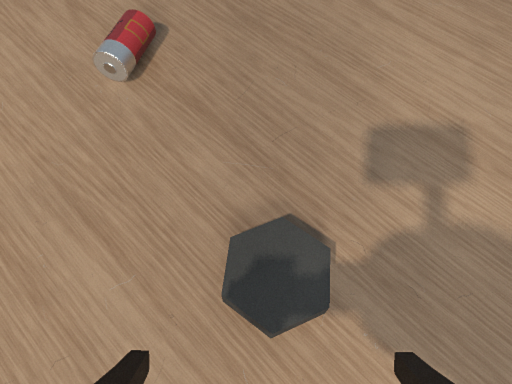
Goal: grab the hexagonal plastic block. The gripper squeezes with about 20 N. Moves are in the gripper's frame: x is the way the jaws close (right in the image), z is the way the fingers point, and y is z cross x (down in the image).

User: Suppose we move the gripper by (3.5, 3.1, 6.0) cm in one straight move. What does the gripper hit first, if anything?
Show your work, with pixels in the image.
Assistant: Path of the gripper's tip: (272, 360) to (326, 356)
Height above the table: 9.0 cm to 2.3 cm
Nothing is in the way.
Answer: Nothing
